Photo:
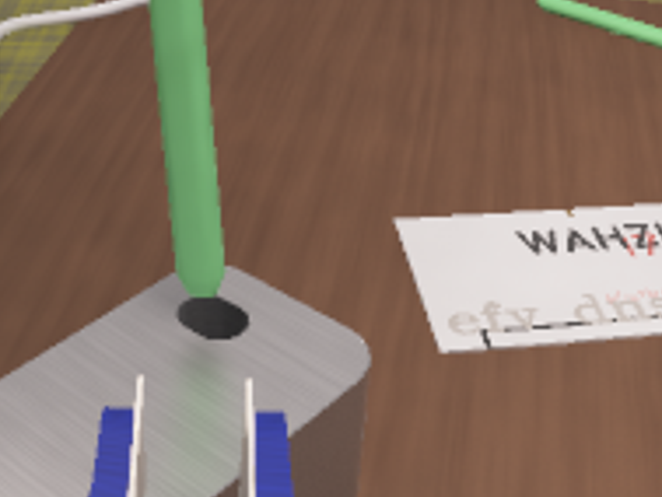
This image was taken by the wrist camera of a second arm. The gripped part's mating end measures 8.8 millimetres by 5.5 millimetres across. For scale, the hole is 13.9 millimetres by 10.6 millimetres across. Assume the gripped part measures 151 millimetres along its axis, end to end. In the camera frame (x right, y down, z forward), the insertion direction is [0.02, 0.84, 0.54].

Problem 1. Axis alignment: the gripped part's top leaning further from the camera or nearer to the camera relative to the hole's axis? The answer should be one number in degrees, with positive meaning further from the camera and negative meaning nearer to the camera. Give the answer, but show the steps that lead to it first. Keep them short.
If it were straight, the gripped part would be seen about 52° from end-on
It's seen about 64° from end-on
Its top leans 64 - 52 = 12° further from the camera, so its lower end points nearer to the camera
=> 12
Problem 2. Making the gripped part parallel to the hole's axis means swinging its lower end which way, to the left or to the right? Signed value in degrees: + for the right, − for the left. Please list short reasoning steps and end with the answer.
Lower end at (202, 293)
50 mm back along its center line: (176, 11)
If it were straight, that would be at (196, 30)
The difference has a component of 20.6 px to the left
At about 6.41 px/mm, that's 20.6 / 6.41 = 3.2 mm
Its top leans asin(3.2 / 50) = 4° that way, so its lower end points to the right
=> -4
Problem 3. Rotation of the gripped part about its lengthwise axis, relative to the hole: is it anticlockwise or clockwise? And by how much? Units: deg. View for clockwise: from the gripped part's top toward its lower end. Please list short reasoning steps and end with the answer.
Across its lower end, its midline runs from (188, 291) to (216, 294)
Matched to the hole, that would run from (192, 289) to (213, 296)
So it's rolled about 23° anticlockwise
=> 23° anticlockwise
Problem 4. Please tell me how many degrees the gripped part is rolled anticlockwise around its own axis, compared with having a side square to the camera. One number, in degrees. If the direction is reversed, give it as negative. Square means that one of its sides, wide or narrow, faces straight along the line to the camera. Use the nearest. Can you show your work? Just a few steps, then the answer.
Across its lower end, its midline runs from (188, 291) to (216, 294)
Square to the camera, that would run from (187, 294) to (217, 291)
So it's rolled about 24° clockwise
=> -24
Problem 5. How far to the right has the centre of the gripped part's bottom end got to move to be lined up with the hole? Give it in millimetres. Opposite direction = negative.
1.7
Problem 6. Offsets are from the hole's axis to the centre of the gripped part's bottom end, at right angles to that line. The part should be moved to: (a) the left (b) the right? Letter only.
b
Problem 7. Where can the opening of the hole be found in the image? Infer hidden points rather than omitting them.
(212, 317)
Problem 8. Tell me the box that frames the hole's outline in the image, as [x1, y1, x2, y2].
[176, 295, 249, 340]
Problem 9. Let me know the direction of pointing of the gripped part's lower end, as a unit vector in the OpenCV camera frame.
[0.08, 0.93, 0.35]
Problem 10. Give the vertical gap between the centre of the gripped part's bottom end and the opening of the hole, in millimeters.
6.7
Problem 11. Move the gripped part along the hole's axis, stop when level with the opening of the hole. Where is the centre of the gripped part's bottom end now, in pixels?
(203, 322)
